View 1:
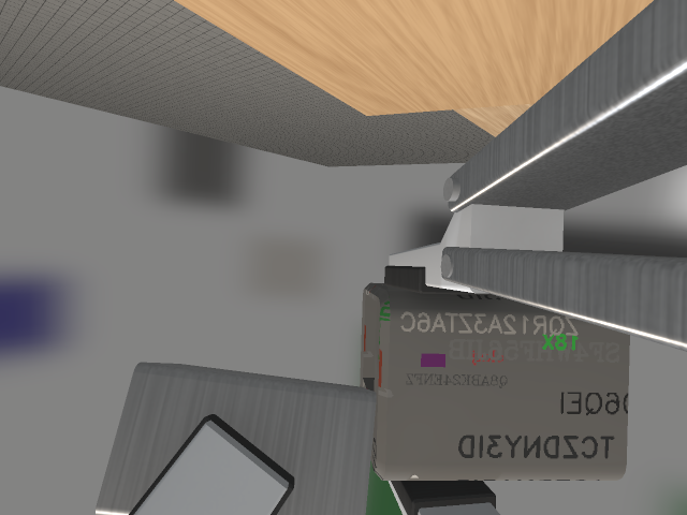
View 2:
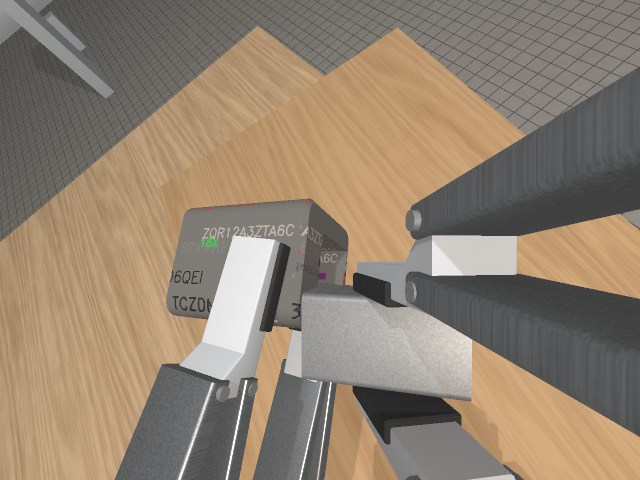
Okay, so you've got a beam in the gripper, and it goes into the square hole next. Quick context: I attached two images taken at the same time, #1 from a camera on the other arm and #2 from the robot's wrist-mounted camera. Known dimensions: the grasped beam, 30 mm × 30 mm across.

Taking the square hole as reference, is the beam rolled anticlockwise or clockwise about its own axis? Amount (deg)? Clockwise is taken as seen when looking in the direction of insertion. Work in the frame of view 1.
Anticlockwise, 16 deg

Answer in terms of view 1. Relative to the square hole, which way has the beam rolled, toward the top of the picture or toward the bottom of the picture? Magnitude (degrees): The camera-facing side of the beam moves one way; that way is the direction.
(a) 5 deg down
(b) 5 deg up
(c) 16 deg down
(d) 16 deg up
d

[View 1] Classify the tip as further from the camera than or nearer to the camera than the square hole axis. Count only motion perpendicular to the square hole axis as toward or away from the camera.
Nearer

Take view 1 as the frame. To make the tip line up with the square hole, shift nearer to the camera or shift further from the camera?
Further

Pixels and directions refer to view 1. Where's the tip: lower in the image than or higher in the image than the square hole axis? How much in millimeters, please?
Lower, 28.6 mm

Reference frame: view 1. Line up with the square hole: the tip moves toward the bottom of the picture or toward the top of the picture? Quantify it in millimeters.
Up, 28.6 mm

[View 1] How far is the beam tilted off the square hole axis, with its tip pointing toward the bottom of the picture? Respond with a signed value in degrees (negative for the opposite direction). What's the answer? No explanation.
6
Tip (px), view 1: (361, 451)
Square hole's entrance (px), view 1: (368, 344)
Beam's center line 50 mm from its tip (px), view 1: (162, 427)
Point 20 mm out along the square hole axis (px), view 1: (306, 343)
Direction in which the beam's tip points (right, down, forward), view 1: [0.99, 0.14, 0.05]
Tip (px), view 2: (315, 327)
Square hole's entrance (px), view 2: (333, 274)
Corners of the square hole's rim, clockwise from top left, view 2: (323, 232), (346, 250), (341, 311), (316, 303)
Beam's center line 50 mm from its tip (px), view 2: (455, 338)
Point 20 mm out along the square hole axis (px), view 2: (375, 275)
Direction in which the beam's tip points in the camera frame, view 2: [-0.95, -0.01, 0.31]
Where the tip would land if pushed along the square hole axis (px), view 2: (306, 326)
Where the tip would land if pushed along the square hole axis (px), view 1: (377, 451)

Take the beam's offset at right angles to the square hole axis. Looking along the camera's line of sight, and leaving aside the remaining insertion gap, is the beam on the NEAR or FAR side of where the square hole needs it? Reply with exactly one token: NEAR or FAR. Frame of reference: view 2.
NEAR

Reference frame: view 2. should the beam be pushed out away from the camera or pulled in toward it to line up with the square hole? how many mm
pushed out away from the camera, 24.4 mm
